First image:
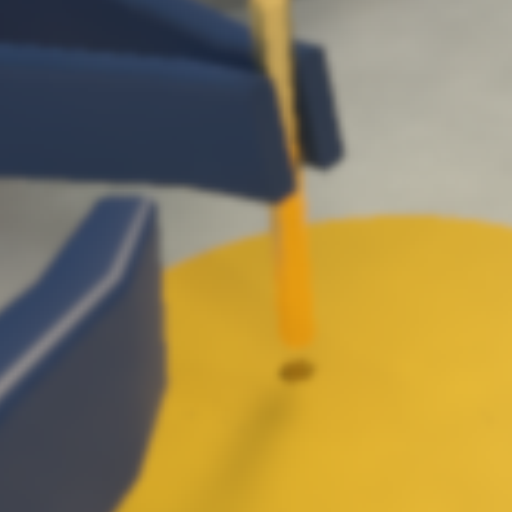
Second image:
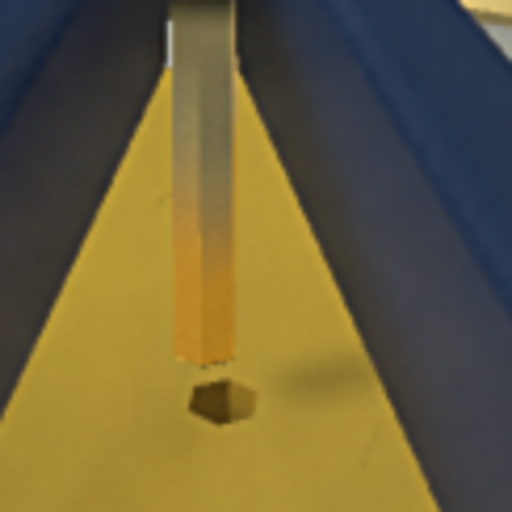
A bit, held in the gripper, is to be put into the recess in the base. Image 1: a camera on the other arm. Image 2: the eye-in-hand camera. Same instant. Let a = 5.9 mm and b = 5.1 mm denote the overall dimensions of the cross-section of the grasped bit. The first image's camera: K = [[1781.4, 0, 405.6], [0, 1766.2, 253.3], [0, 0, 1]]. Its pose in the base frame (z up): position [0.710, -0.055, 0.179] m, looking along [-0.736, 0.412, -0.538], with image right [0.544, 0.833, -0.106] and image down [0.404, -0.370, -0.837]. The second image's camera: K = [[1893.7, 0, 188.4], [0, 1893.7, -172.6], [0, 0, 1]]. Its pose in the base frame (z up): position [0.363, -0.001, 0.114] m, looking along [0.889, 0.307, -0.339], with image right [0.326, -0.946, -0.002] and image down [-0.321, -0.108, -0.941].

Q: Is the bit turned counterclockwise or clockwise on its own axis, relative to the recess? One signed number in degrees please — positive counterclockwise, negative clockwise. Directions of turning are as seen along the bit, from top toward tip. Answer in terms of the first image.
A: 0.8
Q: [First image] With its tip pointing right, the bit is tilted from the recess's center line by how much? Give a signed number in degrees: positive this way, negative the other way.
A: -4.0
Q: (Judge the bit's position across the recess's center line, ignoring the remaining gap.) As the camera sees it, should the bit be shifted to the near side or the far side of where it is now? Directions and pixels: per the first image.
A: the near side
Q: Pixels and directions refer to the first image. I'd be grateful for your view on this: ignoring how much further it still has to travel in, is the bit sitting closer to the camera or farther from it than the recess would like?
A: farther
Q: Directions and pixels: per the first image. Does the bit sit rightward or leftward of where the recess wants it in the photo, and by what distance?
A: Rightward, 1 mm
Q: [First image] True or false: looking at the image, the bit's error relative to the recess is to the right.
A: True
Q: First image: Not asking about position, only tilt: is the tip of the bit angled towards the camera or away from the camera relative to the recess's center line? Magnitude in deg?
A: Away, 3.6 degrees
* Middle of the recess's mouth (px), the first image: [297, 371]
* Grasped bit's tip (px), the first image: [297, 339]
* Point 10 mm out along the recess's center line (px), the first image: [288, 321]
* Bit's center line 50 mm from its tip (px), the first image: [275, 70]
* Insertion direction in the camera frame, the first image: [0.11, 0.84, 0.54]
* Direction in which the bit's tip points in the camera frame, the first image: [0.03, 0.81, 0.58]
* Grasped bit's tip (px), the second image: [205, 352]
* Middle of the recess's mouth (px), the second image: [223, 401]
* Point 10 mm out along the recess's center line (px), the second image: [223, 304]
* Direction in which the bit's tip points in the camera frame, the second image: [0.01, 0.97, 0.25]
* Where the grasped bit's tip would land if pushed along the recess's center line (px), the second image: [205, 403]
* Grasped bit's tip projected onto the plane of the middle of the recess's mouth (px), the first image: [302, 365]
